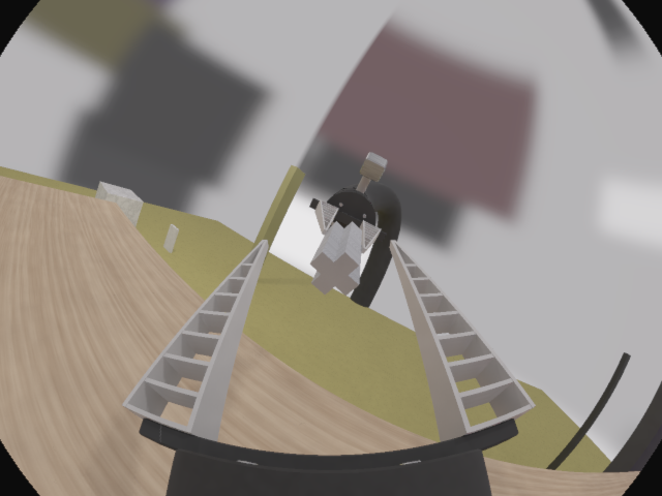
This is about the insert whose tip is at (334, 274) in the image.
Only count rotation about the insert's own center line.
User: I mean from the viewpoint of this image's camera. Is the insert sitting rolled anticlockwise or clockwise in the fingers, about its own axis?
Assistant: Clockwise
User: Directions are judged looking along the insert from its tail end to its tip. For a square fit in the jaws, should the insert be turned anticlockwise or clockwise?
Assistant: Clockwise
